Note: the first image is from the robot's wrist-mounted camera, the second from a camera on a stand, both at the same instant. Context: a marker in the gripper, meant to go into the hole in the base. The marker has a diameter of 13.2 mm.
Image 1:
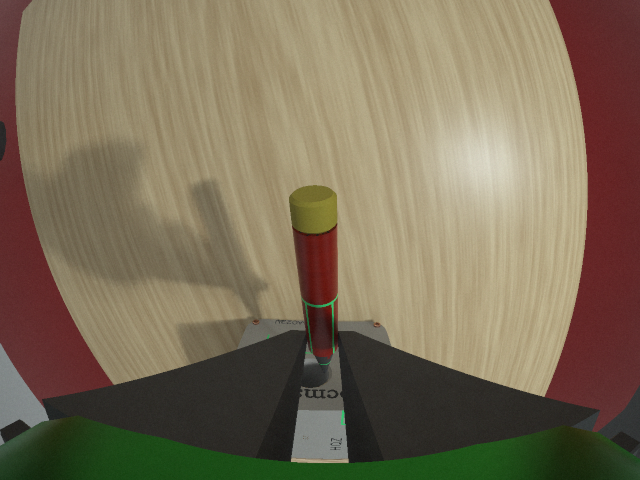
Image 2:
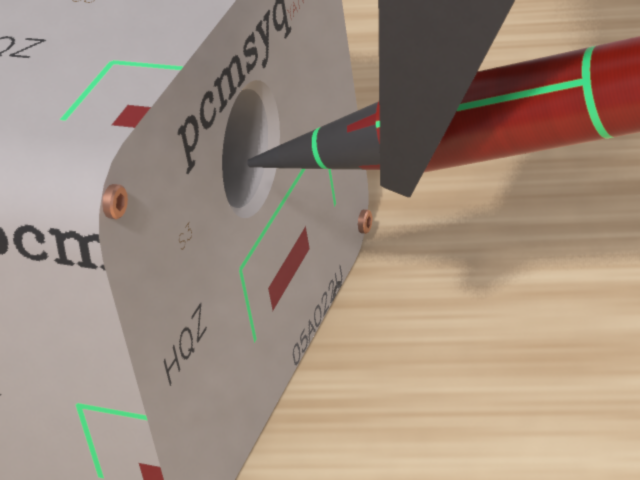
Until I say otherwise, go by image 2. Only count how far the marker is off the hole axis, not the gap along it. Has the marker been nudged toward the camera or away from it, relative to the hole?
Toward it
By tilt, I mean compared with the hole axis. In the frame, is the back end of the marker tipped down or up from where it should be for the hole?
up
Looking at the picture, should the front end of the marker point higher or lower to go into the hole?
higher
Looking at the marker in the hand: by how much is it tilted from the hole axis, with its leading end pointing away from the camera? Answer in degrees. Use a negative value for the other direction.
8
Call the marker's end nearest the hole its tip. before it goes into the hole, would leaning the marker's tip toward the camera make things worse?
no
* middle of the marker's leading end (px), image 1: [324, 372]
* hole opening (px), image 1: [310, 372]
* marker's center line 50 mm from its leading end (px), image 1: [320, 309]
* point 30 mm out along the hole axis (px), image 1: [309, 327]
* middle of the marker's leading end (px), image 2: [249, 163]
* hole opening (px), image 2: [252, 149]
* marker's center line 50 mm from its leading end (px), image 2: [540, 104]
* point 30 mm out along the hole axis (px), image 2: [424, 168]
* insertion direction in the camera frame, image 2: [-0.93, -0.12, 0.36]
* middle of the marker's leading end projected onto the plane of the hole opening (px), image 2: [230, 161]
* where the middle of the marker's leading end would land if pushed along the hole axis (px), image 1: [324, 376]
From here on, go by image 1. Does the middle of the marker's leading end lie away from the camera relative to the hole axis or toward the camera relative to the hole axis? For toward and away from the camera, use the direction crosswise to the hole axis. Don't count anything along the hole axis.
toward
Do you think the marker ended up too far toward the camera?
Yes
